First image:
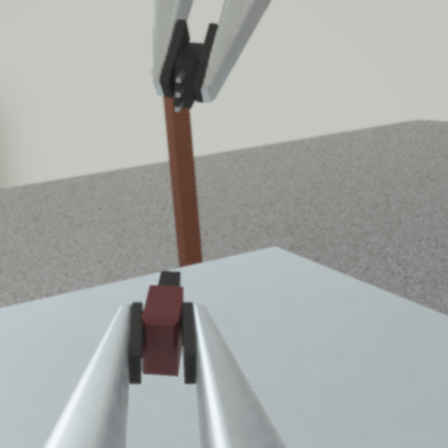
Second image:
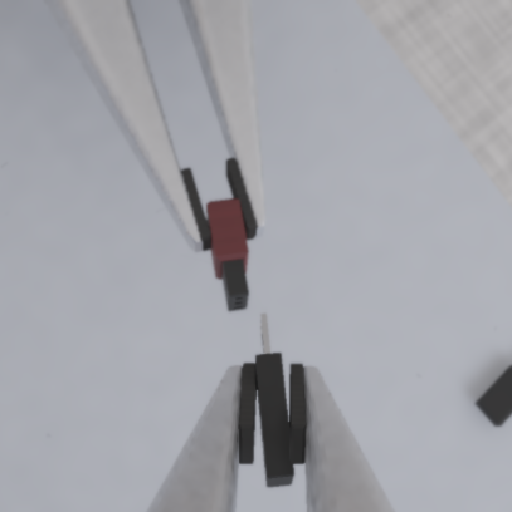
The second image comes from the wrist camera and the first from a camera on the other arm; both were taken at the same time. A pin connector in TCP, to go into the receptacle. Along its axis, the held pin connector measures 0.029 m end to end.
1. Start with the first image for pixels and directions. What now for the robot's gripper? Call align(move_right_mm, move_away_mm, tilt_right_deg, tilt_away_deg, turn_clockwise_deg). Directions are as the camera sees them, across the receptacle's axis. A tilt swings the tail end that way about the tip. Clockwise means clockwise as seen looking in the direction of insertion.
align(9.6, 42.2, -4, 3, 3)

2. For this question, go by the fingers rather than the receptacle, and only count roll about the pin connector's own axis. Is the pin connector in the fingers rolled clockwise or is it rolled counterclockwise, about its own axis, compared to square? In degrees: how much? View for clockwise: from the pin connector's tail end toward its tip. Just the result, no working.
1° clockwise

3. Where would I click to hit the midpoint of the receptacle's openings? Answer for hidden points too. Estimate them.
(171, 291)

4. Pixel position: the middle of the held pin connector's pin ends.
(177, 95)

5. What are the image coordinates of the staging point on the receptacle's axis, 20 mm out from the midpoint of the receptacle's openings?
(178, 252)

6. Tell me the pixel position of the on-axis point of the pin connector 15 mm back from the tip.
(188, 77)

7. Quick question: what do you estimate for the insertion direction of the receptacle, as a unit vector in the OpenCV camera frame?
[-0.11, 0.46, -0.88]

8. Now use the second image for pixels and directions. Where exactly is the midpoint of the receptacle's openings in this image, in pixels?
(238, 303)

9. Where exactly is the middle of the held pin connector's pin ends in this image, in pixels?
(263, 320)

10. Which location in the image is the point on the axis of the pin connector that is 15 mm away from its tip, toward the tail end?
(271, 402)

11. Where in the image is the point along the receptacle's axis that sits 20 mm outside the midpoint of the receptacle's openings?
(253, 385)

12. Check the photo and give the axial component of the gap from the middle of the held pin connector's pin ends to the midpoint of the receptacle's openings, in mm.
18

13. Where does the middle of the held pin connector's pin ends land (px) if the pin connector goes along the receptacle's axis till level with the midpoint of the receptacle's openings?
(246, 231)

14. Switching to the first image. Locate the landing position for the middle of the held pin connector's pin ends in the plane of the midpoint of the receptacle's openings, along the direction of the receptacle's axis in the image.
(170, 116)
